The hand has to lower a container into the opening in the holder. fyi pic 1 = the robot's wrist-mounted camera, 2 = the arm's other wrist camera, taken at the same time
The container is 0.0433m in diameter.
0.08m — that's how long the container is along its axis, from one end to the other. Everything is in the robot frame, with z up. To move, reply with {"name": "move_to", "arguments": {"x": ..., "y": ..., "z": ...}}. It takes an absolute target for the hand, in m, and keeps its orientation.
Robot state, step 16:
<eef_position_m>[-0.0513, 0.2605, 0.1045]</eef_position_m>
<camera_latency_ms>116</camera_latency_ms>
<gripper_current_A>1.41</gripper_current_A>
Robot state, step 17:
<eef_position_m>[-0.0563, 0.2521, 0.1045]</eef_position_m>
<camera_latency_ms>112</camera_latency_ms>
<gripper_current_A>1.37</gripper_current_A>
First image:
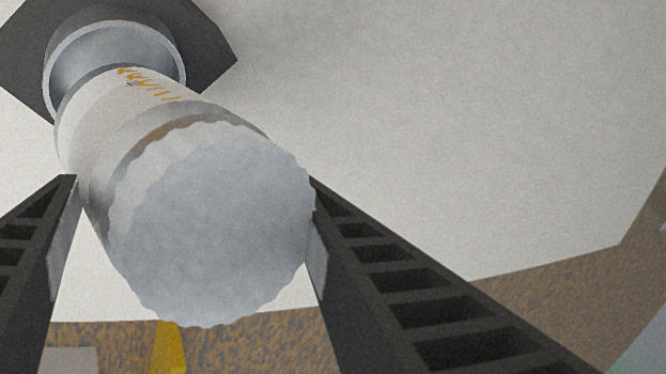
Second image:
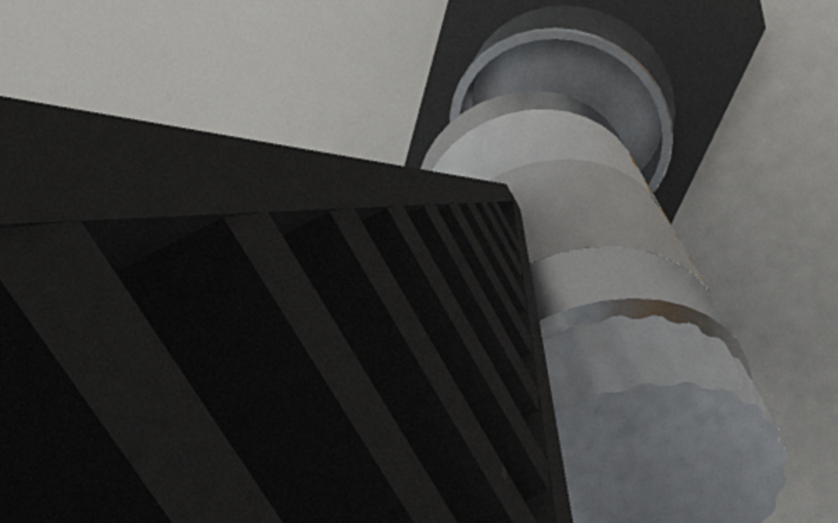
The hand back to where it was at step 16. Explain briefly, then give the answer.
Now at [-0.0563, 0.2521, 0.1045]
Move by [0.0050, 0.0084, 0.0000]
x: -0.0563 + 0.0050 = -0.0513
y: 0.2521 + 0.0084 = 0.2605
z: 0.1045 + 0.0000 = 0.1045
Answer: {"name": "move_to", "arguments": {"x": -0.0513, "y": 0.2605, "z": 0.1045}}
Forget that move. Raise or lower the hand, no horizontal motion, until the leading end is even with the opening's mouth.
{"name": "move_to", "arguments": {"x": -0.0563, "y": 0.2521, "z": 0.0873}}
